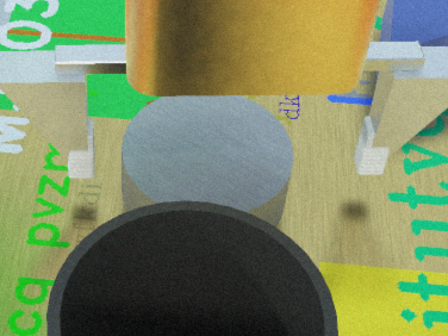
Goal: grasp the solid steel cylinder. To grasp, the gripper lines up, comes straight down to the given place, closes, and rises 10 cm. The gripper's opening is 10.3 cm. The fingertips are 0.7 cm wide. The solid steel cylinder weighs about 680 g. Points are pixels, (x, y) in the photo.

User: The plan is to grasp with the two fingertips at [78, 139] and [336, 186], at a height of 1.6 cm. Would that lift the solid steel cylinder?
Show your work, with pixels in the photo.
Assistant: Way in: clear.
The fingers overlap it by 0.9 cm from their tips.
Width at the pads: 6.5 cm
Once gripped, the pads press on it head-on.
Weight: about 680 g
Center of mass: [205, 170], 0.1 cm horizontally from the middle of where it's gripped
The pads can hold that.
Answer: Yes
